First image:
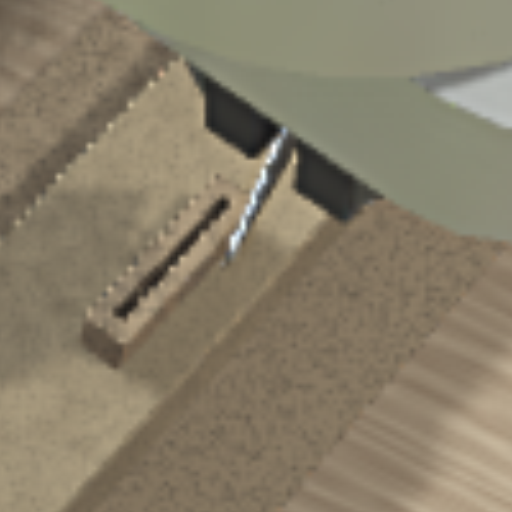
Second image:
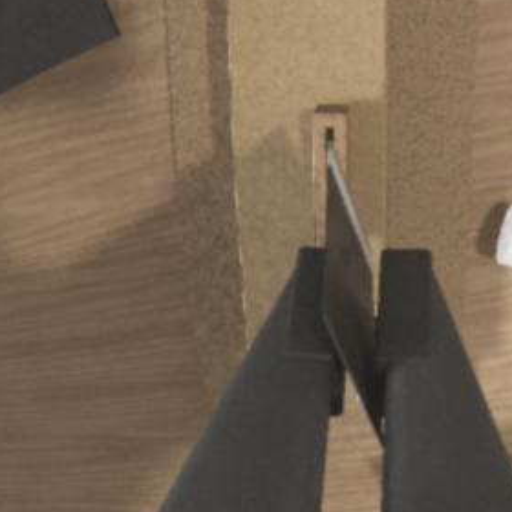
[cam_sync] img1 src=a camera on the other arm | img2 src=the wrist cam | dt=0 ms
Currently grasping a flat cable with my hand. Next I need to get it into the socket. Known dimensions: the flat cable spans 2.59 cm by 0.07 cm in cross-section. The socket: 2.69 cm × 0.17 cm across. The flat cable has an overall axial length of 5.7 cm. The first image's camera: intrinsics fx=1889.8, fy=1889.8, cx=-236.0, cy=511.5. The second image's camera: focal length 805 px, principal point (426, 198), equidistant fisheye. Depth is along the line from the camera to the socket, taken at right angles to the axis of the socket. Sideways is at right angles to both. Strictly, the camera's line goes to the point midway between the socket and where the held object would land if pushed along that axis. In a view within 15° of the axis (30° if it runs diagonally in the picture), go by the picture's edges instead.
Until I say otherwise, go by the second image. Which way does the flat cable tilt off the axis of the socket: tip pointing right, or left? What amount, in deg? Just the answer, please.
Left, 7 degrees
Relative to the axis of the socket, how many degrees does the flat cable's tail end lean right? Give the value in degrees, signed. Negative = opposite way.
7
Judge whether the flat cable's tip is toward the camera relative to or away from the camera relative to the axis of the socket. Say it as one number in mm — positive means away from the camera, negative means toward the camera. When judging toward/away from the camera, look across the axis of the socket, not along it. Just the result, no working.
-6.0
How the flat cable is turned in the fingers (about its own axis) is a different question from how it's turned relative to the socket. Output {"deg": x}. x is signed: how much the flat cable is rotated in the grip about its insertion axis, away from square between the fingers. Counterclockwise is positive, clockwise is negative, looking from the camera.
{"deg": 17}
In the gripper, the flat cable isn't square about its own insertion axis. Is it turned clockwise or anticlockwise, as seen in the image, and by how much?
anticlockwise, 17°
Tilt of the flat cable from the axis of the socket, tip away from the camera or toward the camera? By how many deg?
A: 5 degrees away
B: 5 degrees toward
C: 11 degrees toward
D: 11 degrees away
B
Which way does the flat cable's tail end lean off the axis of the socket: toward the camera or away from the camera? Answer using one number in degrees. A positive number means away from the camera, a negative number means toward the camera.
5
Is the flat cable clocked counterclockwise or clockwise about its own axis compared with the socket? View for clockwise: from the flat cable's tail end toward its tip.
Counterclockwise
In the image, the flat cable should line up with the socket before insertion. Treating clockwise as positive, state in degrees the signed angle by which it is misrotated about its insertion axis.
-17°
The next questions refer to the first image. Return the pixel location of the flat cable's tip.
(256, 191)
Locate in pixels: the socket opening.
(173, 256)
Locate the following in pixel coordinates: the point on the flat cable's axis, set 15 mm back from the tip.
(282, 145)
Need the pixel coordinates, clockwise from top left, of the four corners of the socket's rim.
(223, 195), (232, 201), (123, 320), (113, 313)
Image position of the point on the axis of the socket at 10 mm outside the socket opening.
(187, 222)
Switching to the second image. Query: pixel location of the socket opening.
(330, 185)
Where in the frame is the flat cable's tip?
(350, 197)
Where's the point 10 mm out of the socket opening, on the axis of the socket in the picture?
(325, 201)
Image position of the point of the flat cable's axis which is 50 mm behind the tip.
(354, 355)
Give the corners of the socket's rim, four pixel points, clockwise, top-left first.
(325, 127), (333, 127), (335, 240), (327, 240)
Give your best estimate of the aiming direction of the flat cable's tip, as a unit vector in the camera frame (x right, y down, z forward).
[-0.09, -0.46, 0.88]
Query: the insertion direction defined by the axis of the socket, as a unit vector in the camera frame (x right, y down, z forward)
[-0.01, -0.35, 0.94]
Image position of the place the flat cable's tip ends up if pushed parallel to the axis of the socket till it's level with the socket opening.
(358, 166)
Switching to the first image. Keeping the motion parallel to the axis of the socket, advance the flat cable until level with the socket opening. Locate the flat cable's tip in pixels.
(225, 261)
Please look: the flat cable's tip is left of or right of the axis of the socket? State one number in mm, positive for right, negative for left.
7.3
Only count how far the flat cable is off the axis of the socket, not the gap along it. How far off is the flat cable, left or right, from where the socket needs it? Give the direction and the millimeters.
7.3 mm right
